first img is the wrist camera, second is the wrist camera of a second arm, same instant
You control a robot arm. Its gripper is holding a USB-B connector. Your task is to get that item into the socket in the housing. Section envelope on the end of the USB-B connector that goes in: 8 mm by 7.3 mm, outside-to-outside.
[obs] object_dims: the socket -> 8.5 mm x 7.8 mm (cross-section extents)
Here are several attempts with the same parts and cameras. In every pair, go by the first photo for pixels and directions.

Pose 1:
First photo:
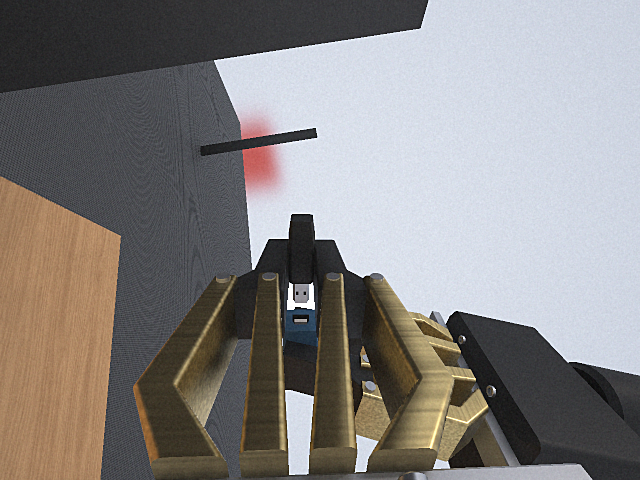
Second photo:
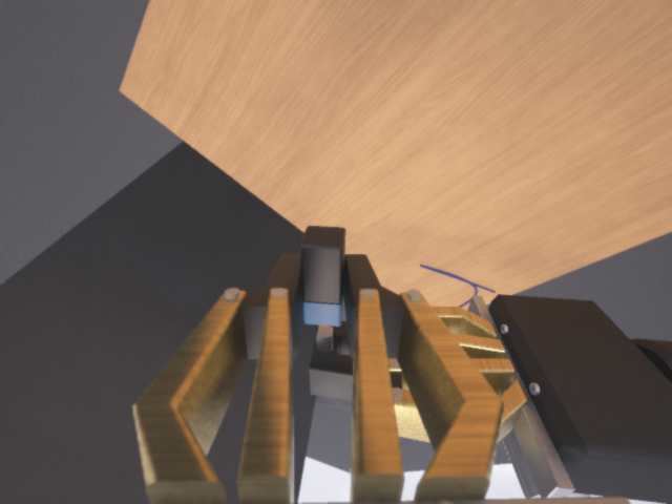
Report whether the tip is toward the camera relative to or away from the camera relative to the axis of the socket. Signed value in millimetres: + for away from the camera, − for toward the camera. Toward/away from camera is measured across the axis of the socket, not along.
0.0

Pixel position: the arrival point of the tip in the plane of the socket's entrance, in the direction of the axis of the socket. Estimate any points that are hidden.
(300,319)

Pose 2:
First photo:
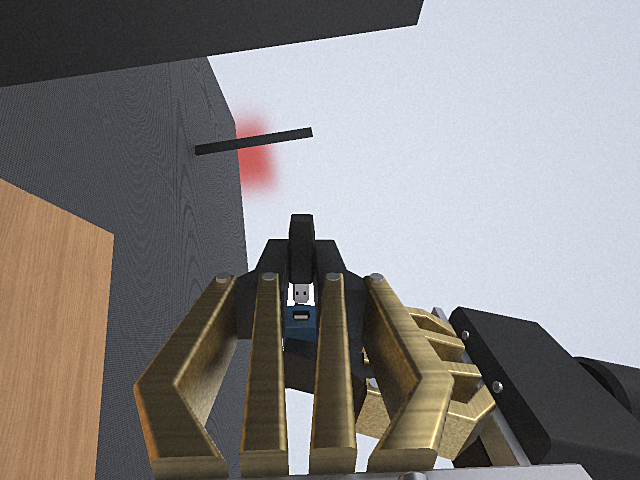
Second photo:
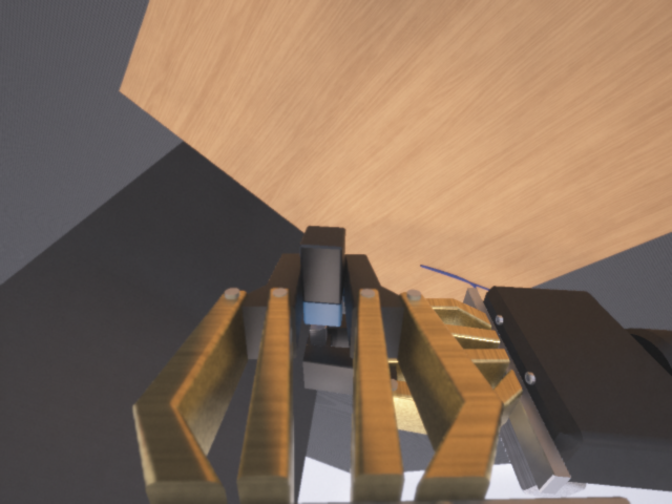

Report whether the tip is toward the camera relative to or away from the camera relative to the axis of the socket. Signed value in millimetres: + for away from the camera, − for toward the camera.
3.0

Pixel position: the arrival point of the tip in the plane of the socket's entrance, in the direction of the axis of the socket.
(300,311)
